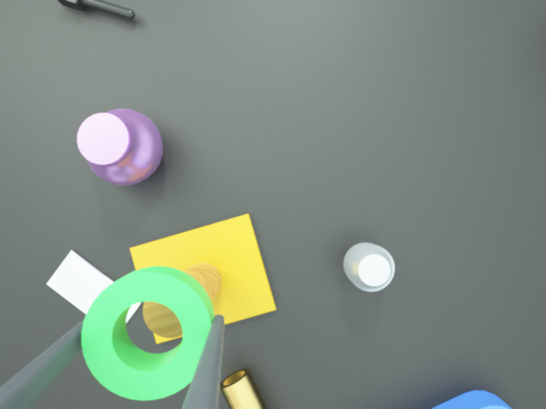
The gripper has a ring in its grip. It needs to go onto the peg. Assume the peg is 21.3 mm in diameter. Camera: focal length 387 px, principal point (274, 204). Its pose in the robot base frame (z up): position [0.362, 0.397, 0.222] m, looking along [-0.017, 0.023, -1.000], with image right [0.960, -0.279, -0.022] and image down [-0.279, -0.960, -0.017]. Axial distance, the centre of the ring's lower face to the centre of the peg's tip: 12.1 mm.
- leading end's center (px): (157, 322)
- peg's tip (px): (169, 311)
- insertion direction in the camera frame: [0.02, 0.02, 1.00]
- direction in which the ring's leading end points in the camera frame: [-0.09, 0.02, 1.00]
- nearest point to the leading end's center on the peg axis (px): (159, 319)
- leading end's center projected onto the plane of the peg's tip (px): (167, 313)
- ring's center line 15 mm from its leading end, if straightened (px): (142, 335)
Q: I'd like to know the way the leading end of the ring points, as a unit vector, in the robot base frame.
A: [-0.11, 0.02, -0.99]
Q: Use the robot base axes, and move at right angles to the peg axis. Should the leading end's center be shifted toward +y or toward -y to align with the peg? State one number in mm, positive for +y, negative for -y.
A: 1
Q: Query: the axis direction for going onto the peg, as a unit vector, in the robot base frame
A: [0.00, 0.00, -1.00]
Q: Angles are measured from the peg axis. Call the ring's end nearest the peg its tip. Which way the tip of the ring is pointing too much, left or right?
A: It points too much to the left.
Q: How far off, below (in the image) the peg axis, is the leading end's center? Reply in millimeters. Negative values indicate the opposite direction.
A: 1
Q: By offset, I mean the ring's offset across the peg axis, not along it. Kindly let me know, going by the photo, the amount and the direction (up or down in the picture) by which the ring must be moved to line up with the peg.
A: Up, 1 mm
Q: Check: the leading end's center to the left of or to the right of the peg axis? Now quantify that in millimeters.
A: left, 1 mm
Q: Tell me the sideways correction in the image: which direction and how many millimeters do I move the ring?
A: Right, 1 mm
